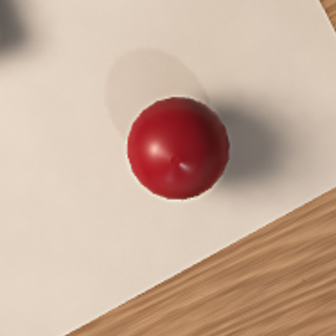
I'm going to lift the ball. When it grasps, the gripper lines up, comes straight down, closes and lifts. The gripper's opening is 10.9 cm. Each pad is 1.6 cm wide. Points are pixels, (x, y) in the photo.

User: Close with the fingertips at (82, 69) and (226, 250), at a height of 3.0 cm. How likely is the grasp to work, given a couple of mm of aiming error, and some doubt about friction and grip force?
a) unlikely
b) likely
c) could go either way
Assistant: c
